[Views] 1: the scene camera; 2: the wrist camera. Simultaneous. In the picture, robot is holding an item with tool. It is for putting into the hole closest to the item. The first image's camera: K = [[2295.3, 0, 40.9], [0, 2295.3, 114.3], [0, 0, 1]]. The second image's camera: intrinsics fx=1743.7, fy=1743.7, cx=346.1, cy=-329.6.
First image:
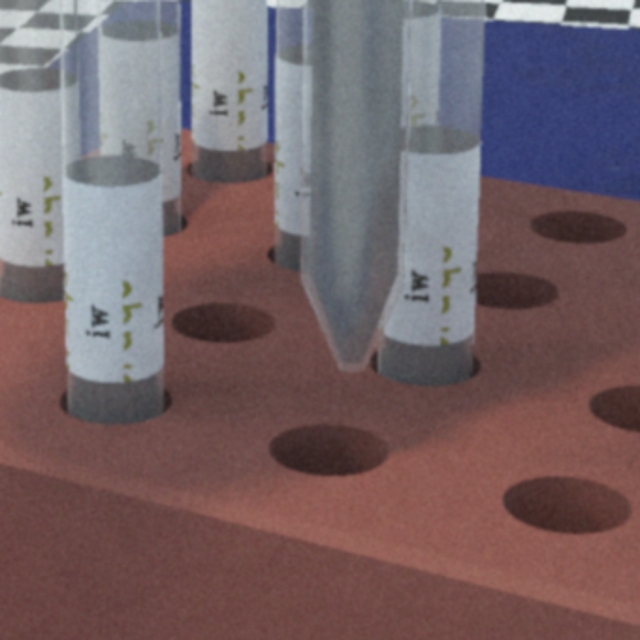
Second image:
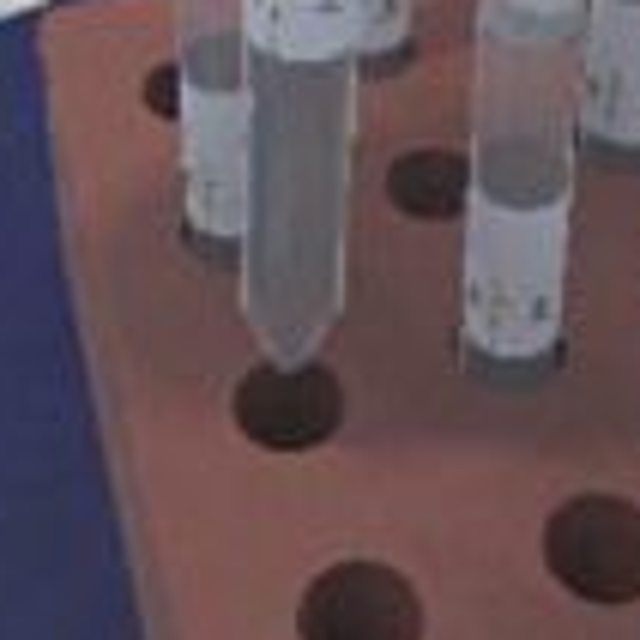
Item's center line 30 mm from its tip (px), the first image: (357, 52)
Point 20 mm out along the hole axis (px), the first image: (332, 252)
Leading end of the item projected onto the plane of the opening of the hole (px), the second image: (289, 425)
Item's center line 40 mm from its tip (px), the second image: (301, 27)
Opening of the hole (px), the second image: (289, 402)
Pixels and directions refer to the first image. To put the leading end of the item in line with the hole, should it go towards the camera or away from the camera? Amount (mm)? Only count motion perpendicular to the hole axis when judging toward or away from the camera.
Away, 2 mm
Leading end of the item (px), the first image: (351, 368)
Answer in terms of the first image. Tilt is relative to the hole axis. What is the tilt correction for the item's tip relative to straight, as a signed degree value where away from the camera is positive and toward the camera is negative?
+3°
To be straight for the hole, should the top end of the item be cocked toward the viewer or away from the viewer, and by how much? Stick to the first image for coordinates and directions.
Toward the viewer, 3°
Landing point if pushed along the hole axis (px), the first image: (350, 458)
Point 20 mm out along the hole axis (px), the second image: (286, 260)
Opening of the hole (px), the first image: (328, 449)
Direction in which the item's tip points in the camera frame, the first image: [0.02, 0.97, 0.24]
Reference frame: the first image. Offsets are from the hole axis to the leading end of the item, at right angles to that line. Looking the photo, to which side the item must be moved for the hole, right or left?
Left
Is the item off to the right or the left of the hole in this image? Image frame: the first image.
The right
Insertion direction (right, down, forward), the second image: [0.00, 0.87, 0.49]
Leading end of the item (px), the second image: (288, 362)
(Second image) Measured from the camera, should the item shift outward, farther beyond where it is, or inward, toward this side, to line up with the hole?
Outward
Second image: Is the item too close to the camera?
Yes.
